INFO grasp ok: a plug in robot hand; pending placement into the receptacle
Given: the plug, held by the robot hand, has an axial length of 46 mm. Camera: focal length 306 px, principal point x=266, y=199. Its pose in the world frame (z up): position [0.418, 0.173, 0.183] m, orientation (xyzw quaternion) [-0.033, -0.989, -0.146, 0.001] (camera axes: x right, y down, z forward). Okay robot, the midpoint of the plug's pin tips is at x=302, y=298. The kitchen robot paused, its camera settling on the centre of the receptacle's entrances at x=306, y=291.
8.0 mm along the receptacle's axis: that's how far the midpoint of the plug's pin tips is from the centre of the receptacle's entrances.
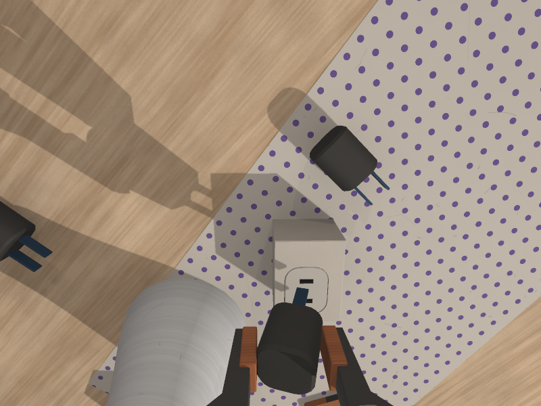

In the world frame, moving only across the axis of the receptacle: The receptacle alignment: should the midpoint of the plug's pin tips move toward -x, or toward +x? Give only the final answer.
-x

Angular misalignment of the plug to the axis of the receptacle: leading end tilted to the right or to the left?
right

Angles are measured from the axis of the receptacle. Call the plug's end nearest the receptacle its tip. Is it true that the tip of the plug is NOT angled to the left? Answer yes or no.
yes

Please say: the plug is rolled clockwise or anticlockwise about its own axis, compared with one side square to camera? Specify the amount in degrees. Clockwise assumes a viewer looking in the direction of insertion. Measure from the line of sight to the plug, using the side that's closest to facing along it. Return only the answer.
9° anticlockwise

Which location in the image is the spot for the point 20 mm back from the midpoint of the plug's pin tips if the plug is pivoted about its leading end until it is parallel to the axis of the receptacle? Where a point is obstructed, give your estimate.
x=307, y=323

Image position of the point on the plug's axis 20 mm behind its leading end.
x=295, y=325

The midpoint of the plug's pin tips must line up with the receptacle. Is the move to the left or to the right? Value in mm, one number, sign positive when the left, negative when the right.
-2.8

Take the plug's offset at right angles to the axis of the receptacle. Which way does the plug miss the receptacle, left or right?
left

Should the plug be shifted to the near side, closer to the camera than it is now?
No

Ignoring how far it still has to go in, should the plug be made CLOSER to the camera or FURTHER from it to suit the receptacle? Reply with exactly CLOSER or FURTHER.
FURTHER

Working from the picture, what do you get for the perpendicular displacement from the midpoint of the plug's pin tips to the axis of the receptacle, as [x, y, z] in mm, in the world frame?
[-3.0, 1.1, 0.0]

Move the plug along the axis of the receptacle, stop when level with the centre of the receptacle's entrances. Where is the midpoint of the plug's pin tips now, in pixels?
x=300, y=289

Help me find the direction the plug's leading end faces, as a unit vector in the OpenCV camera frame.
[0.27, -0.36, 0.89]

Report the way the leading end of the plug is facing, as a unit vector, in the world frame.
[-0.28, -0.07, -0.96]

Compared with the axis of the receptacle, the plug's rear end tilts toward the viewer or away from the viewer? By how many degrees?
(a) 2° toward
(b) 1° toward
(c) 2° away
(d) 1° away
c

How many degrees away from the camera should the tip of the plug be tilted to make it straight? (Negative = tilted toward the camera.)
2°

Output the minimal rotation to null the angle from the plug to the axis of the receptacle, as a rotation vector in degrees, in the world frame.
[4, -16, 0]
